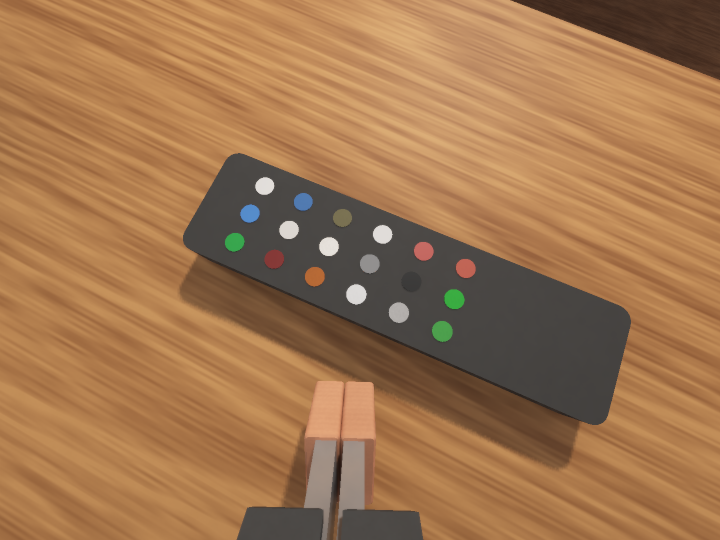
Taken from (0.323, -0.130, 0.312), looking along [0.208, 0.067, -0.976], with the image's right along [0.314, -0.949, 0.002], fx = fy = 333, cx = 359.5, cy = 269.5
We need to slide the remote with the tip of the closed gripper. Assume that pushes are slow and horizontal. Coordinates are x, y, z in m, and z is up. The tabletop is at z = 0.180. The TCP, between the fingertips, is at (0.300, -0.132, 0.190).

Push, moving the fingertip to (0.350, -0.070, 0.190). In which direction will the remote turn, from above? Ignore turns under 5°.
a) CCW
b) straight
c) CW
c

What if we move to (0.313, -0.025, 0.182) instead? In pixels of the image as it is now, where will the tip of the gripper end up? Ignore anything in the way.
(100, 284)

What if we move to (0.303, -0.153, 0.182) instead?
(403, 418)
